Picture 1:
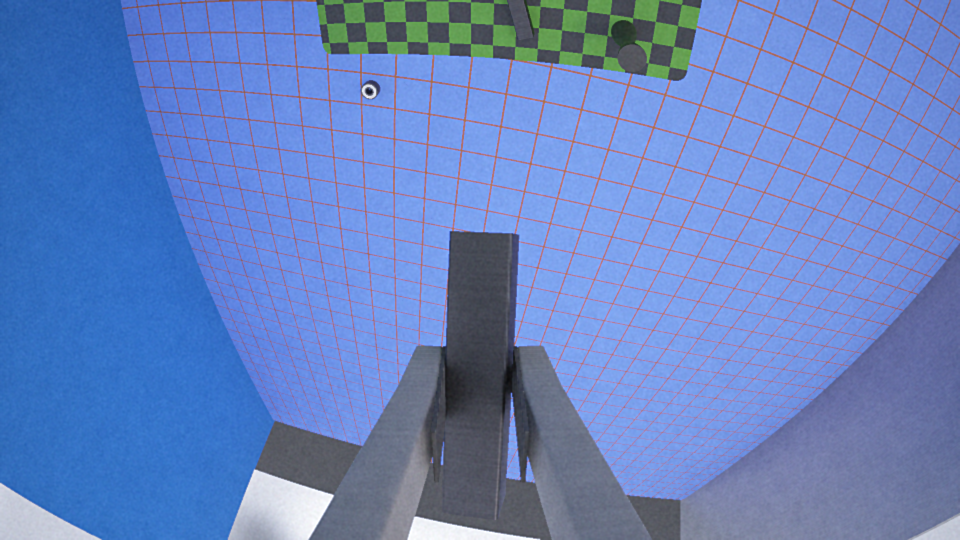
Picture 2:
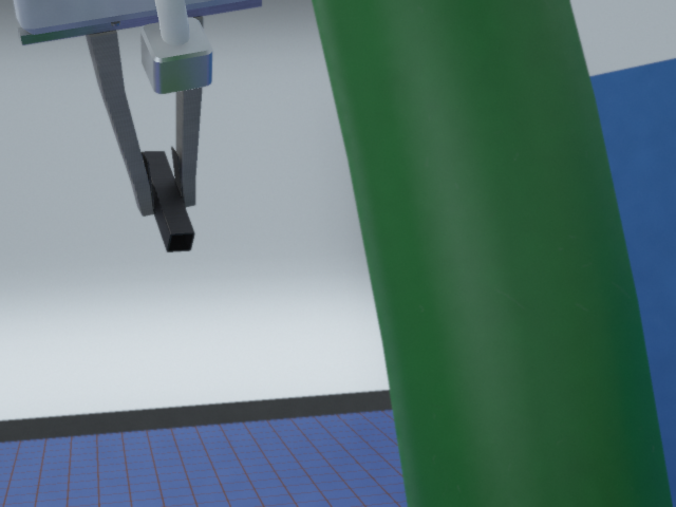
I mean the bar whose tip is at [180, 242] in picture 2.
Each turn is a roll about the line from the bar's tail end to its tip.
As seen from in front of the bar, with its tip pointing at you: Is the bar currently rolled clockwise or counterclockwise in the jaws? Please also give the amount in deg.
11 degrees clockwise
